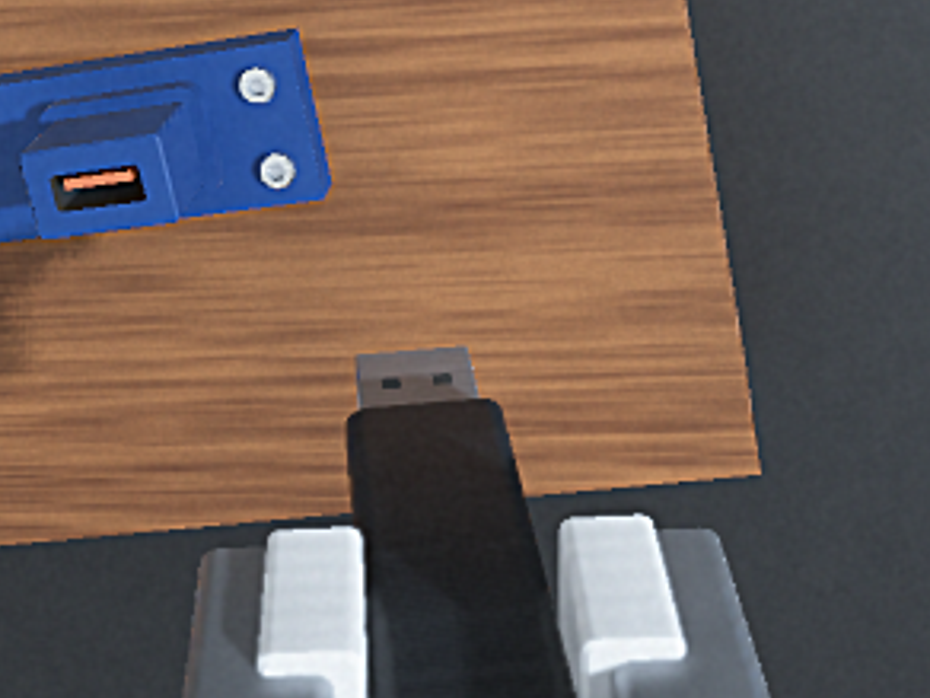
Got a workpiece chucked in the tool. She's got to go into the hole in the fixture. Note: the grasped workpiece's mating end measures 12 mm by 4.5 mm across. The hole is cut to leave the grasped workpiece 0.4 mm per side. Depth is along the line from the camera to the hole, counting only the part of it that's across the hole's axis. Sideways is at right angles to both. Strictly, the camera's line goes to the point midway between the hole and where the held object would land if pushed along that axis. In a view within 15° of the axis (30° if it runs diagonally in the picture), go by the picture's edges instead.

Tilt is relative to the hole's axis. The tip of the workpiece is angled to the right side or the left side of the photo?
It is angled to the left side.

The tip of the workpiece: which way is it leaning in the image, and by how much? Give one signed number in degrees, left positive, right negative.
15°

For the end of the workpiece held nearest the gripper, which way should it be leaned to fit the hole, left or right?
left

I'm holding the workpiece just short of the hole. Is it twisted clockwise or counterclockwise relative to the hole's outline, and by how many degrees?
Clockwise, 10 degrees.

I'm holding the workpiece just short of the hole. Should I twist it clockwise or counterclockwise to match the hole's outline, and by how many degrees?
Counterclockwise, 10 degrees.

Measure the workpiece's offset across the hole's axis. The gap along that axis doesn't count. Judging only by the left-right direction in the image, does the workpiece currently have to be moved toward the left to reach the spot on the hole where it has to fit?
Yes

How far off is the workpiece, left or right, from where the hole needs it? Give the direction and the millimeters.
42.5 mm right
